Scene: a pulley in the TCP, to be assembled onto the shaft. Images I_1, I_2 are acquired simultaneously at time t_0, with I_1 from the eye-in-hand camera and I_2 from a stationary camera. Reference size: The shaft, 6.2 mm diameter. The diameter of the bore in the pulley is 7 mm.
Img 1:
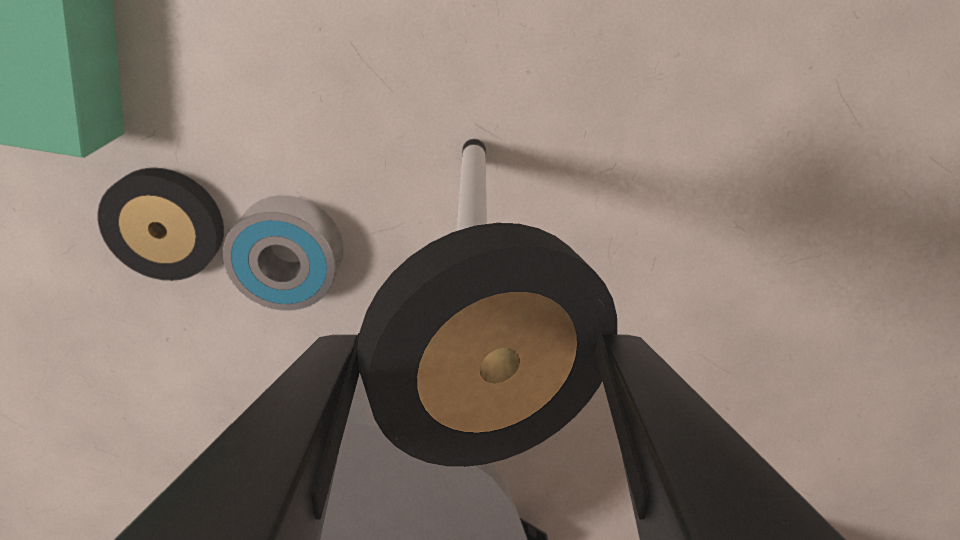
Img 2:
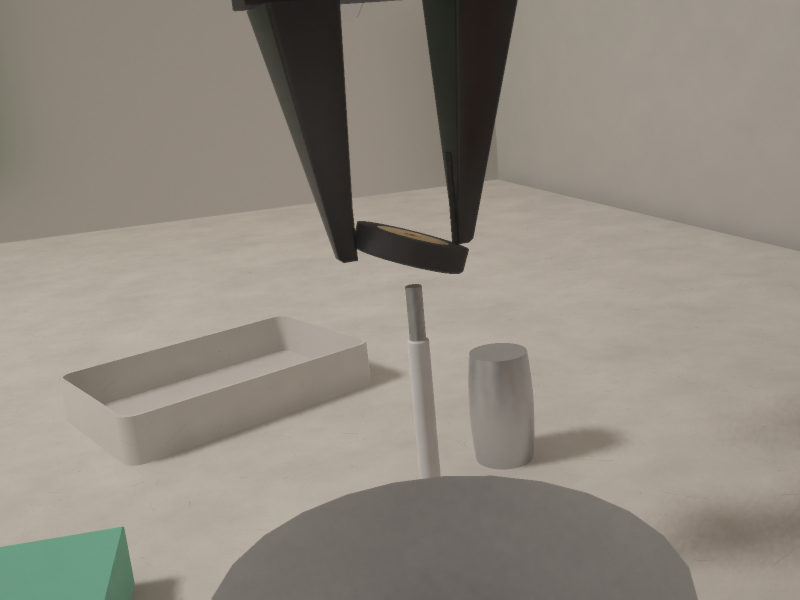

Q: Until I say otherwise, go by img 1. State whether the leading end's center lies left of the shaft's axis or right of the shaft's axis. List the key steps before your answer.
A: Leading end at (480, 334), shaft at (468, 355)
Gap along the axis ≈ 8.0 mm
Pushed straight on, it lands at (480, 309)
Its miss has a component of 11.1 px right
Scale that way ≈ 5.31 px/mm
Offset = 11.1 / 5.31 = 2.1 mm
=> Right

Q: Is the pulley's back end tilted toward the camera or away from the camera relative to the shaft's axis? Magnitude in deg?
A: 1 degree away

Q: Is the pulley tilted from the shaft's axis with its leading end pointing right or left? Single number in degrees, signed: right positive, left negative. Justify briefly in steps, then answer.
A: Leading end at (480, 334)
10 mm back along its center line: (501, 368)
If it were straight, that would be at (480, 369)
The difference has a component of 21.0 px right
At about 6.22 px/mm, that's 21.0 / 6.22 = 3.4 mm
Its back end leans asin(3.4 / 10) = 20° that way, so its leading end points left
=> -20

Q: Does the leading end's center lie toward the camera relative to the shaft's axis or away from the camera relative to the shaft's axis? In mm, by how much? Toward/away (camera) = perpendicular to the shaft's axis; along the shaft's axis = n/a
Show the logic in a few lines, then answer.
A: Img 1: leading end at (480, 334), shaft at (468, 355)
Img 2: leading end at (407, 259), shaft at (413, 286)
Let g be the gap along the axis, d the offset away from img 1's camera, and s the offset to the right in img 1
s ≈ 2.1 mm
In img 1 it looks -3.6 mm out along the axis: 0.59 g + 0.81 d - 0.01 s = -3.6
In img 2 it looks 10.3 mm out along the axis: 0.97 g - 0.22 d + 0.08 s = 10.3
Solving: g = 8.1 mm, d = -10.3 mm
=> 10.3 mm toward
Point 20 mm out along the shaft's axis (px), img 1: (466, 426)
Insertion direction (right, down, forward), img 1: [0.00, -0.47, 0.88]
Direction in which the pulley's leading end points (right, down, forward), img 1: [-0.34, -0.47, 0.82]
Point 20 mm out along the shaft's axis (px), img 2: (408, 232)
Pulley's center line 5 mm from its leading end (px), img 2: (410, 246)
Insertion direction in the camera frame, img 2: [0.09, 0.96, 0.25]
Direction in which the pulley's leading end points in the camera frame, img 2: [-0.24, 0.96, 0.15]
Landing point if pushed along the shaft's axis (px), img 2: (409, 279)

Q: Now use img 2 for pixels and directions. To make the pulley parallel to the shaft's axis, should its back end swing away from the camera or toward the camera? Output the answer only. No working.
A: Toward

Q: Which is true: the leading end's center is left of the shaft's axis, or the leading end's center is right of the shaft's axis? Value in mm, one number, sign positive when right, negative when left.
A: -1.4

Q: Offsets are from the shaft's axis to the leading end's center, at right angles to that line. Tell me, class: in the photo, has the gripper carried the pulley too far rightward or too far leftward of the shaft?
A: It has carried it too far leftward.
